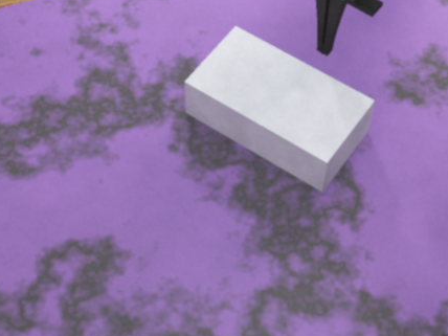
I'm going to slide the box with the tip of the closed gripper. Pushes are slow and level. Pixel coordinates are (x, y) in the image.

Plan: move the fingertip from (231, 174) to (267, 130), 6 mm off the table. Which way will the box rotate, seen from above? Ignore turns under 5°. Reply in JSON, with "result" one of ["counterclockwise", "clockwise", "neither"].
{"result": "neither"}

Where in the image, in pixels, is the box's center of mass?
(277, 106)

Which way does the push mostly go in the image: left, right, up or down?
up
